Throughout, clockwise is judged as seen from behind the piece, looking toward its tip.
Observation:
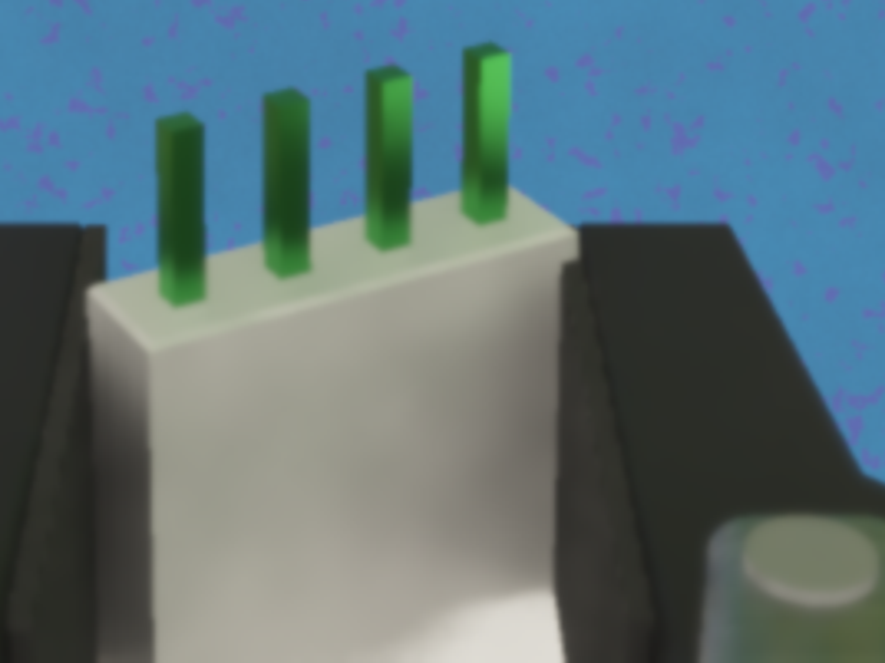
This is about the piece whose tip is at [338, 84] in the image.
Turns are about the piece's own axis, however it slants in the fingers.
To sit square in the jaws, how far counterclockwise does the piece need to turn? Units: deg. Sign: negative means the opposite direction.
30

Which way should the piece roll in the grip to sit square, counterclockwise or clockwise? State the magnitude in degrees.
30 degrees counterclockwise

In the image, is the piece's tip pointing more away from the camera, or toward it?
toward
